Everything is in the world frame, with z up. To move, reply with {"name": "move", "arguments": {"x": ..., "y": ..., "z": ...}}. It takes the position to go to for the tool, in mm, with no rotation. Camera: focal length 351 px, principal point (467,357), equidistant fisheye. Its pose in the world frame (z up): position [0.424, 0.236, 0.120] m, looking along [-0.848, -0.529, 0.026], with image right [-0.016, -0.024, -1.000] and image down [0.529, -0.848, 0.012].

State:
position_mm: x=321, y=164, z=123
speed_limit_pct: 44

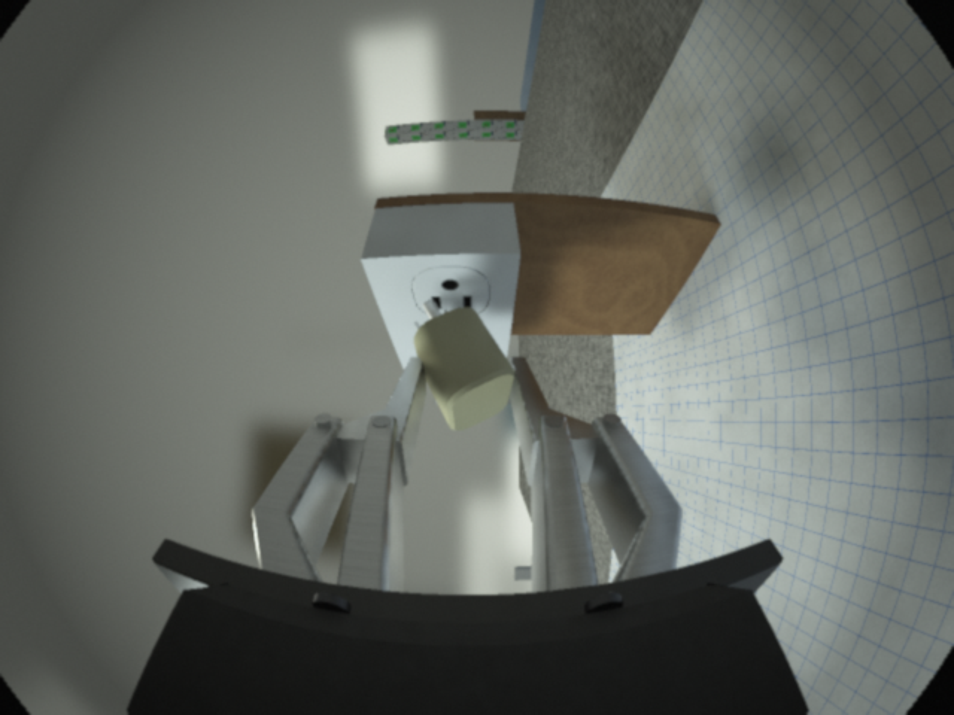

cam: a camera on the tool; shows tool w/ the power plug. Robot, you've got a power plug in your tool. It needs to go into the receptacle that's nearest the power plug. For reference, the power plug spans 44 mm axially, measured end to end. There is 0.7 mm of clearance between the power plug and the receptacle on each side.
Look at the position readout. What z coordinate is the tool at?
123
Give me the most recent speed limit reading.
44%
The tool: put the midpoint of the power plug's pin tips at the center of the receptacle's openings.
{"name": "move", "arguments": {"x": 317, "y": 170, "z": 114}}
